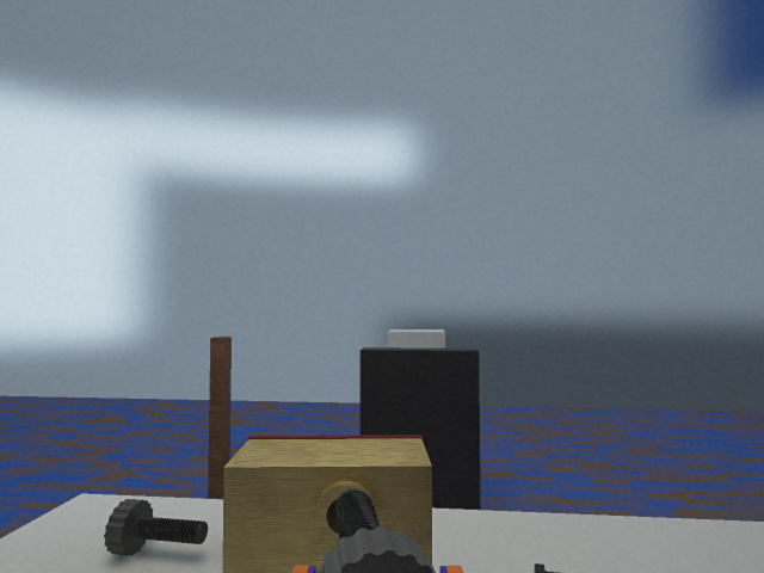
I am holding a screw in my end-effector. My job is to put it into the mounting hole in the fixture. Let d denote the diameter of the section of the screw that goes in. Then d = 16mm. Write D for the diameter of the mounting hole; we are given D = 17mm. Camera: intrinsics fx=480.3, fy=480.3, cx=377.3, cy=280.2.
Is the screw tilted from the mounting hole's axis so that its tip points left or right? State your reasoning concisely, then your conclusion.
Tip at (353, 506)
30 mm back along its center line: (363, 545)
If it were straight, that would be at (350, 541)
The difference has a component of 13.0 px right
At about 2.77 px/mm, that's 13.0 / 2.77 = 4.7 mm
Its rear end leans asin(4.7 / 30) = 9° that way, so its tip points left
So: Left
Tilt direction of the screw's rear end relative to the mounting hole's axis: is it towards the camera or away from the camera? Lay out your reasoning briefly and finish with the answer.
Tip at (353, 506)
30 mm back along its center line: (363, 545)
If it were straight, that would be at (350, 541)
The difference has a component of 2.5 px away from the camera
At about 2.84 px/mm, that's 2.5 / 2.84 = 0.9 mm
Its rear end leans asin(0.9 / 30) = 2° that way, so its tip points towards the camera
So: Away
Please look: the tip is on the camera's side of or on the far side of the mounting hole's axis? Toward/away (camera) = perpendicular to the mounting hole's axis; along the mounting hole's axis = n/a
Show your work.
Tip at (353, 506), mounting hole at (344, 516)
Gap along the axis ≈ 20.3 mm
Pushed straight in, it lands at (355, 488)
Its miss has a component of 28.9 px towards the camera
Scale that way ≈ 2.2 px/mm
Offset = 28.9 / 2.2 = 13.1 mm
So: Camera's side
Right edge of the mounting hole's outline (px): (362, 518)
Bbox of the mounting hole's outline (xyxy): [326, 497, 362, 534]
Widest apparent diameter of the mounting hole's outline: 37 px
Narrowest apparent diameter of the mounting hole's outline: 36 px
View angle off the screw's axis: 26°
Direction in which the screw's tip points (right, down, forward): [-0.17, 0.00, 0.99]
